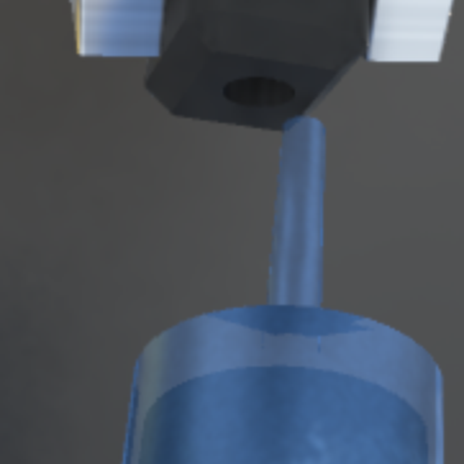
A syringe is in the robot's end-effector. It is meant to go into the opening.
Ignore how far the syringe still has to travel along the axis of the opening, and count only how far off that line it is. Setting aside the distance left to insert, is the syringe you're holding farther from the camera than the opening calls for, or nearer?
Farther
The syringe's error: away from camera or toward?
Away from the camera.
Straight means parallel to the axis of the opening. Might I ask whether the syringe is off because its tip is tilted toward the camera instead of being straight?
No
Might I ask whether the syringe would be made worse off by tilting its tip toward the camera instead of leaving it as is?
No
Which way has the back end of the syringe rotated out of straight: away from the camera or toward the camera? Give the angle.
Toward the camera, 13°
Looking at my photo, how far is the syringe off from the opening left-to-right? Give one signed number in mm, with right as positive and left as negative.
+3.9 mm
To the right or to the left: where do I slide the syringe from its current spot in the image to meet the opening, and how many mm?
To the left, 3.9 mm
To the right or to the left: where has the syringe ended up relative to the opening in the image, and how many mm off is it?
To the right, 3.9 mm
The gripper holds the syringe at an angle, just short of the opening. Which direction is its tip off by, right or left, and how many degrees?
Right, 2 degrees
